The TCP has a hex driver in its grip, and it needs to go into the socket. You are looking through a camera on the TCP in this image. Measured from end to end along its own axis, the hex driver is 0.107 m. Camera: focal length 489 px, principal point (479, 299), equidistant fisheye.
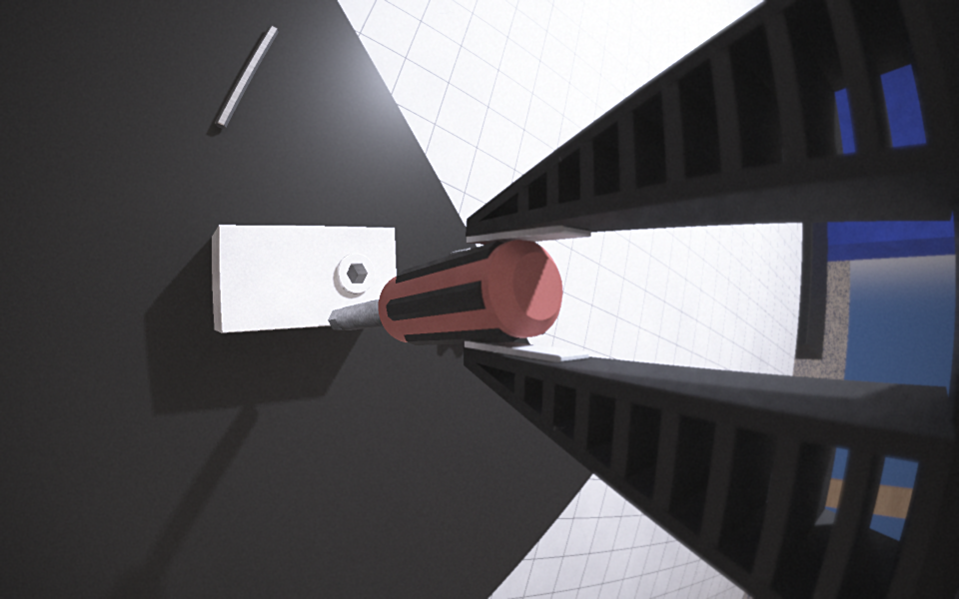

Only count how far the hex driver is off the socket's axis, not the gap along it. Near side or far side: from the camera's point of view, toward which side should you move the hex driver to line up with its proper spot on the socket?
Far side
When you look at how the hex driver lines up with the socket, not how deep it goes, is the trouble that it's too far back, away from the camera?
No
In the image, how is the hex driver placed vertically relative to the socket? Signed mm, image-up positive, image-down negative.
-16.9 mm
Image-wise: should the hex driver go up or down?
Up
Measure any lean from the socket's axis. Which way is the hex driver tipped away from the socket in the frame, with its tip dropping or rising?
dropping
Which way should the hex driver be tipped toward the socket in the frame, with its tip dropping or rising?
rising
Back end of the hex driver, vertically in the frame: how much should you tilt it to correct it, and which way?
4°, down
